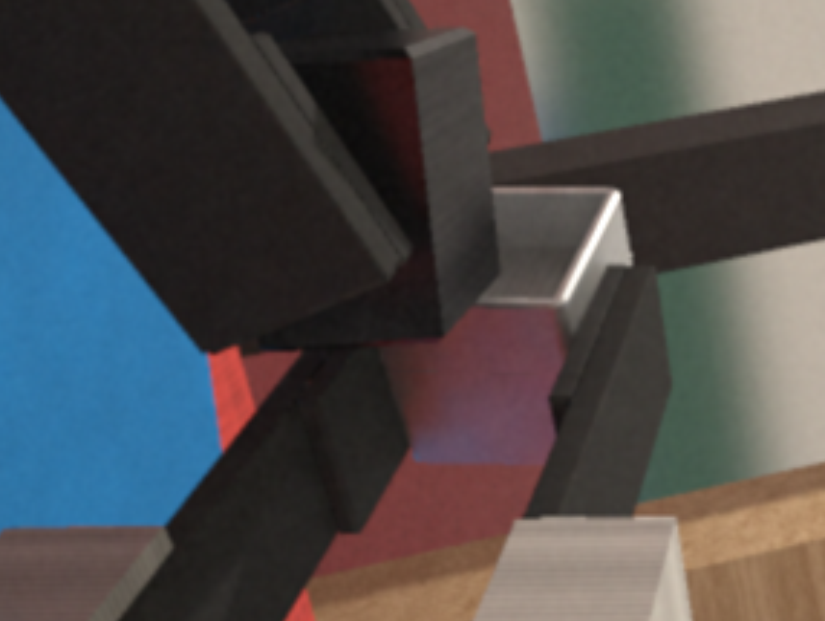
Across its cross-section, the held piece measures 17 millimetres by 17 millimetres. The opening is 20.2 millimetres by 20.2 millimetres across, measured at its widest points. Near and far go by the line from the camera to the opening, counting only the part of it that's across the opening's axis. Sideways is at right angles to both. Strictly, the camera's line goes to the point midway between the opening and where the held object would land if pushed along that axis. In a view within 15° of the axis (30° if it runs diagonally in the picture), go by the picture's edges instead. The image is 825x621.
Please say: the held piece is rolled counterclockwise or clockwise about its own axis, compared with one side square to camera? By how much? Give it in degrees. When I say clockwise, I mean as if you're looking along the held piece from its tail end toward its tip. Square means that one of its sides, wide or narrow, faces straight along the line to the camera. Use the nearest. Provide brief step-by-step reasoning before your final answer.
Across its tip, its midline runs from (313, 321) to (466, 312)
Square to the camera, that would run from (305, 333) to (470, 300)
So it's rolled about 24° clockwise
=> 24 degrees clockwise
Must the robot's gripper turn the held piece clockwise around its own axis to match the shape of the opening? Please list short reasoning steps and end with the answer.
Across its tip, its midline runs from (313, 321) to (466, 312)
Matched to the opening, that would run from (318, 317) to (463, 315)
So it's rolled about 7° counterclockwise
=> Yes
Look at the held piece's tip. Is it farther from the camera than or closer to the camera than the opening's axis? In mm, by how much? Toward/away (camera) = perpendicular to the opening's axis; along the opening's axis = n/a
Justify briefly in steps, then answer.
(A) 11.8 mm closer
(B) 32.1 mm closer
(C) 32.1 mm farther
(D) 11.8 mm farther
Tip at (390, 316), opening at (498, 240)
Gap along the axis ≈ 2.8 mm
Pushed straight in, it lands at (397, 337)
Its miss has a component of 61.5 px closer to the camera
Scale that way ≈ 5.22 px/mm
Offset = 61.5 / 5.22 = 11.8 mm
=> A
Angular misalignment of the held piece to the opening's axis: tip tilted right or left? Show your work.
Tip at (390, 316)
20 mm back along its center line: (367, 125)
If it were straight, that would be at (337, 150)
The difference has a component of 32.9 px right
At about 11.69 px/mm, that's 32.9 / 11.69 = 2.8 mm
Its tail end leans asin(2.8 / 20) = 8° that way, so its tip points left
=> Left
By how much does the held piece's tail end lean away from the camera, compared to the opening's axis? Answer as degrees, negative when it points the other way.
16
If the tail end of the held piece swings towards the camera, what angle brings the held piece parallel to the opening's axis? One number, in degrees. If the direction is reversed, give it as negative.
16
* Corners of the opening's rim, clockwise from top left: (451, 191), (609, 192), (554, 298), (372, 296)
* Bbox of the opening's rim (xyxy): [372, 191, 609, 298]
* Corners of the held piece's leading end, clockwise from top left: (274, 353), (348, 293), (491, 285), (439, 342)
